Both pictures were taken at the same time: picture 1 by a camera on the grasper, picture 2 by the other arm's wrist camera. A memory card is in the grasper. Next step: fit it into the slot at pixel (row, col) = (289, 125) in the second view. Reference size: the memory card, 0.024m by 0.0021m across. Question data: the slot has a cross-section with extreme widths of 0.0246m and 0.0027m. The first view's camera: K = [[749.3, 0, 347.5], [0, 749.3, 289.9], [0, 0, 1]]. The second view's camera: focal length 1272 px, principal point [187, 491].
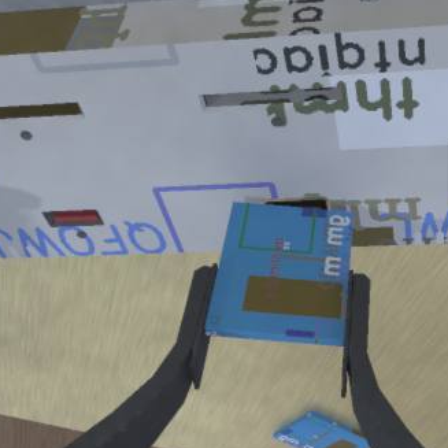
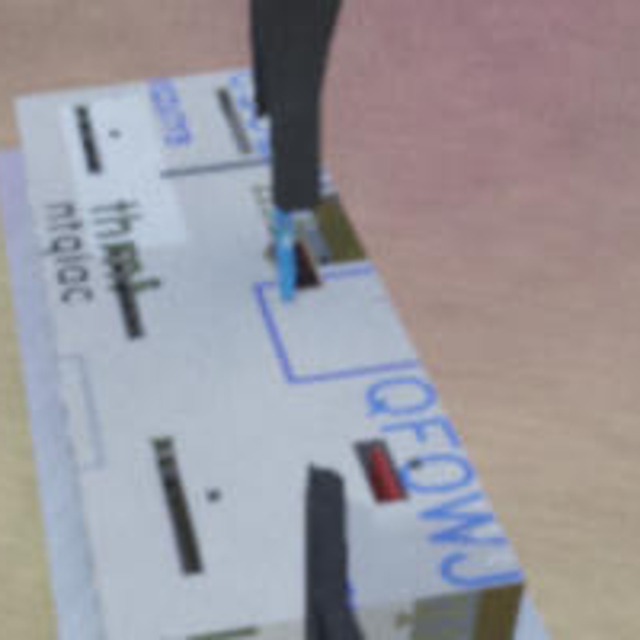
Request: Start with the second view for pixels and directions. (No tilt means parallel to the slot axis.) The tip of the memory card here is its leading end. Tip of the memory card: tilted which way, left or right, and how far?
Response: 2° to the right

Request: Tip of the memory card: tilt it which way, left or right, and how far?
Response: 2° to the left

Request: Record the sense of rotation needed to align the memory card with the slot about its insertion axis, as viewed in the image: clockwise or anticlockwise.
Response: anticlockwise

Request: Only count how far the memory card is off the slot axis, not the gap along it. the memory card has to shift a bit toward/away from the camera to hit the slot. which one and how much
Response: toward, 3.9 mm

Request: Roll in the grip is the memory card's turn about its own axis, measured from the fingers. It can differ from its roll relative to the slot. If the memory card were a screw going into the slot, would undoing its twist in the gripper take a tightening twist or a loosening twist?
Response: It would take a loosening twist of 3 degrees.

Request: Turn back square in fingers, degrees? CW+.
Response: -3°

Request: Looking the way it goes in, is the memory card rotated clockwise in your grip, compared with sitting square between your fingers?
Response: Yes

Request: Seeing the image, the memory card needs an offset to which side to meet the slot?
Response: The left
